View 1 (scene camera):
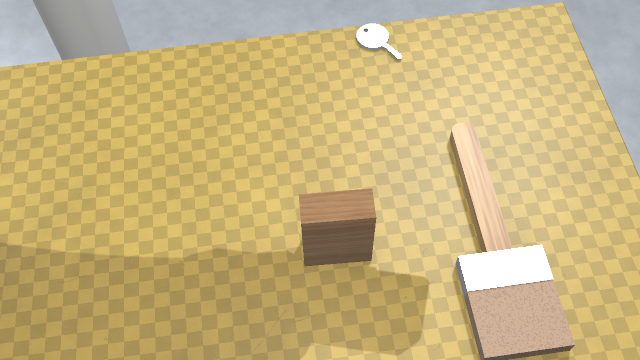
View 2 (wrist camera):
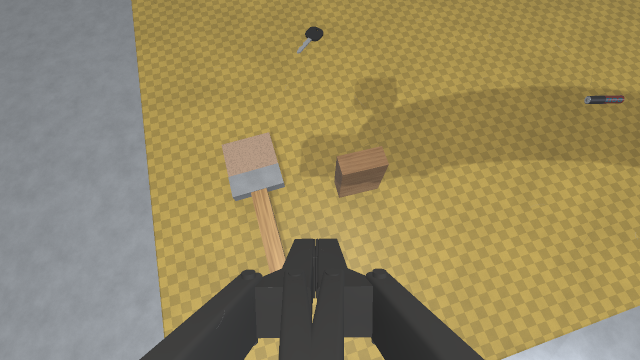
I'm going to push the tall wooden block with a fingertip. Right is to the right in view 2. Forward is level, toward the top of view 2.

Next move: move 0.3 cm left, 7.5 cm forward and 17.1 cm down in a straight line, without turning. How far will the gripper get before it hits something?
All the way
